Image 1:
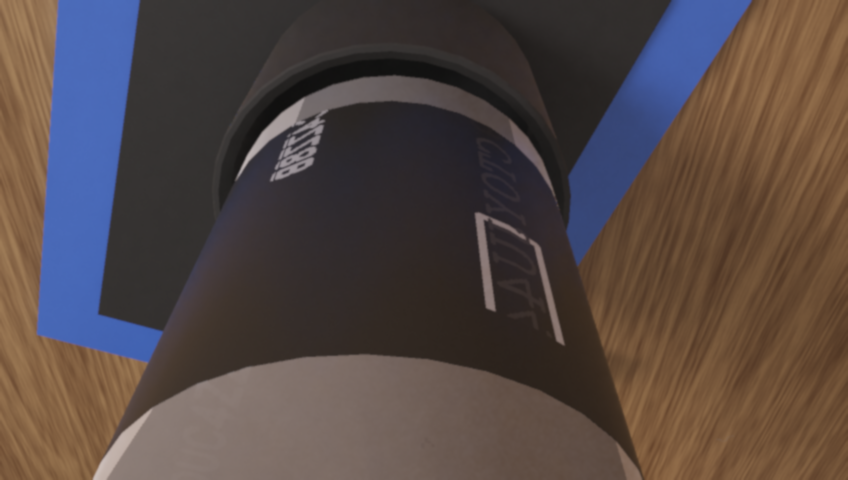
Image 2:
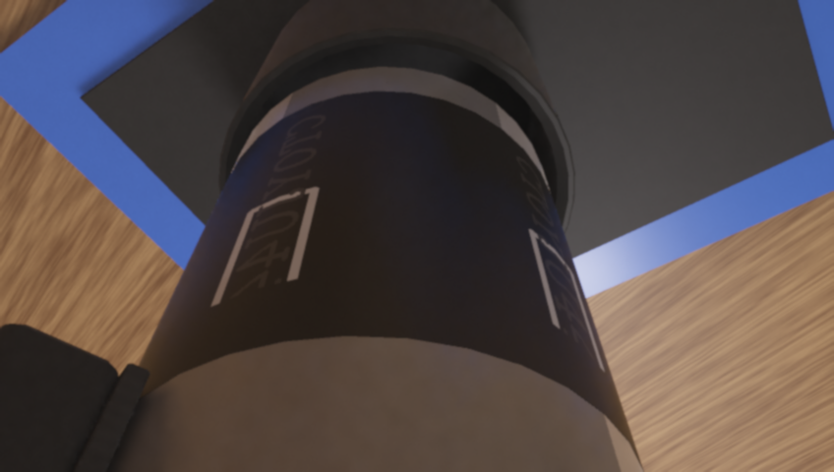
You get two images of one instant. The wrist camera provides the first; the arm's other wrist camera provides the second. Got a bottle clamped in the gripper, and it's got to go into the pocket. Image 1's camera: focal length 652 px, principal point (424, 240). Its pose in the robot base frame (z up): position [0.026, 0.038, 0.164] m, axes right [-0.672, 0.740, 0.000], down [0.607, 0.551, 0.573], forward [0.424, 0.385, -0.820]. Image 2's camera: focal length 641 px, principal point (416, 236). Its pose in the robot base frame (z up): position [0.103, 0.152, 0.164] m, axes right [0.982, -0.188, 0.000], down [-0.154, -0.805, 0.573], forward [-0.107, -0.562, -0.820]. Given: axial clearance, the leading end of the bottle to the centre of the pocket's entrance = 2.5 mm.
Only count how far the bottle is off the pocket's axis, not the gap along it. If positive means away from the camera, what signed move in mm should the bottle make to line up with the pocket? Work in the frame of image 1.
+1.1 mm

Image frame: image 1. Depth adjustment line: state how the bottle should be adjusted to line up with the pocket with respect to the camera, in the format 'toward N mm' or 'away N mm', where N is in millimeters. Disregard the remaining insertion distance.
away 1.1 mm

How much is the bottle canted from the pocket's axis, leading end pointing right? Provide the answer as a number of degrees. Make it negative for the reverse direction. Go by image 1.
0
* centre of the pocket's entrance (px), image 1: (392, 219)
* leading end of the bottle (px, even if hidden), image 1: (396, 222)
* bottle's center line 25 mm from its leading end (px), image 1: (390, 302)
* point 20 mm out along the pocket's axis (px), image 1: (387, 279)
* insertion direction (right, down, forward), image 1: [0.00, -0.57, 0.82]
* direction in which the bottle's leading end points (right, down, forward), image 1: [0.00, -0.57, 0.82]
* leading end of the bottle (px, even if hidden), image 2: (390, 213)
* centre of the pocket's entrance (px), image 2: (397, 205)
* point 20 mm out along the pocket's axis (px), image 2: (394, 263)
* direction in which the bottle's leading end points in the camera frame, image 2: [0.00, -0.57, 0.82]
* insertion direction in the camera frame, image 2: [0.00, -0.57, 0.82]
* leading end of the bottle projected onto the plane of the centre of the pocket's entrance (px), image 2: (391, 206)
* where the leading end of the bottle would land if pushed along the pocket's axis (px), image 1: (396, 215)
